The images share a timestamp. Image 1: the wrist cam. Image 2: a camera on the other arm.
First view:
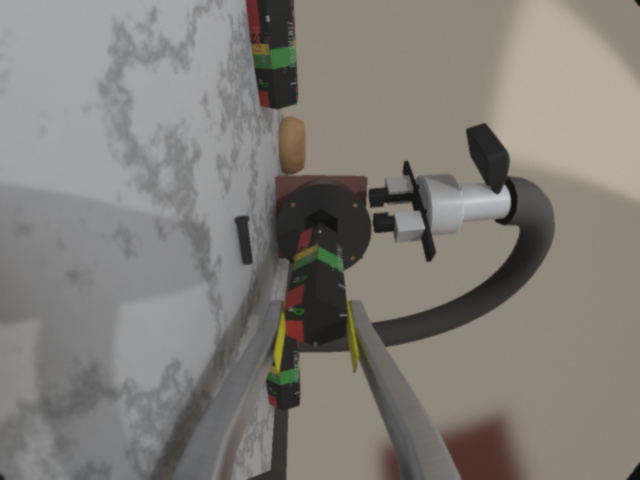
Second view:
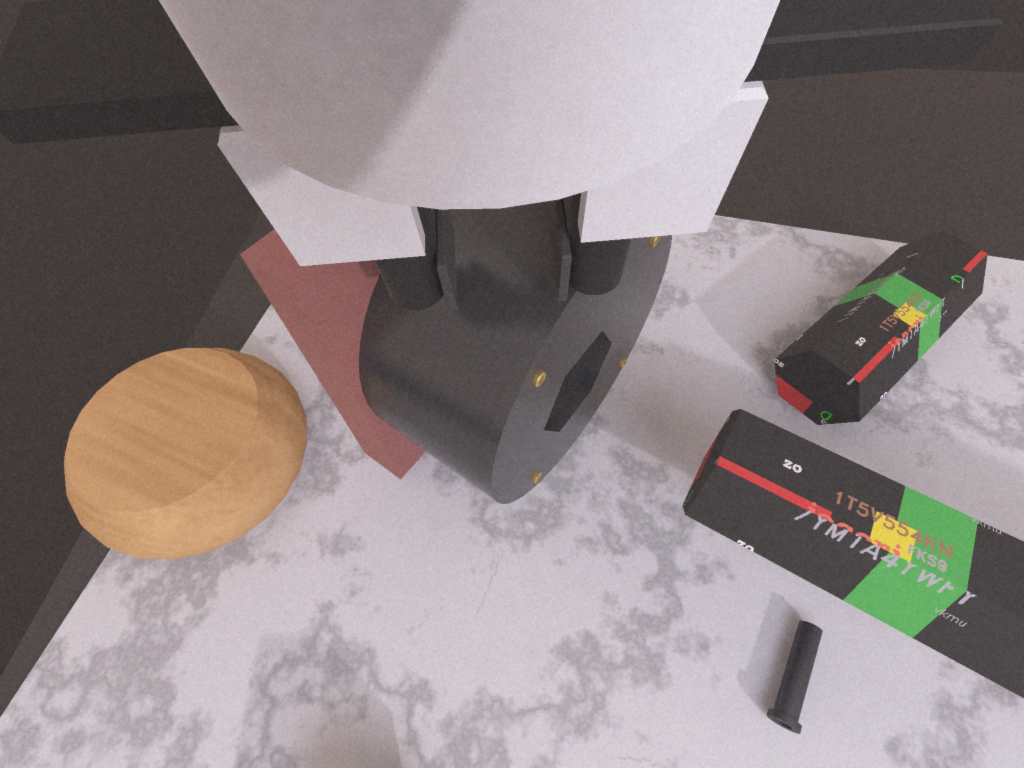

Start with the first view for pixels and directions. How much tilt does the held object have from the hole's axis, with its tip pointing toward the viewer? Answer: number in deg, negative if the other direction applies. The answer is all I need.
+5.0
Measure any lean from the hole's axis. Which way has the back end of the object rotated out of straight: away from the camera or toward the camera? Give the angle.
Away from the camera, 5.0°
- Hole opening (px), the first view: (320, 227)
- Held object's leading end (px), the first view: (320, 243)
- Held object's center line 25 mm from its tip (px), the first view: (319, 257)
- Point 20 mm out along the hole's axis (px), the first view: (321, 233)
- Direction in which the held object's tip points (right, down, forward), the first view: [0.04, -0.41, 0.91]
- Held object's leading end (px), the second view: (709, 460)
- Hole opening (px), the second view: (579, 384)
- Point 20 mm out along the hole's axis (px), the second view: (633, 415)
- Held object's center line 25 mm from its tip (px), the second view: (793, 502)
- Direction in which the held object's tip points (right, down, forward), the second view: [-0.85, -0.44, 0.27]
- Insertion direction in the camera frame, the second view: [-0.80, -0.49, 0.34]
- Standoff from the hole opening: 45.5 mm
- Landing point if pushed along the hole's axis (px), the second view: (580, 385)
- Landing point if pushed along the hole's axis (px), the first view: (319, 228)
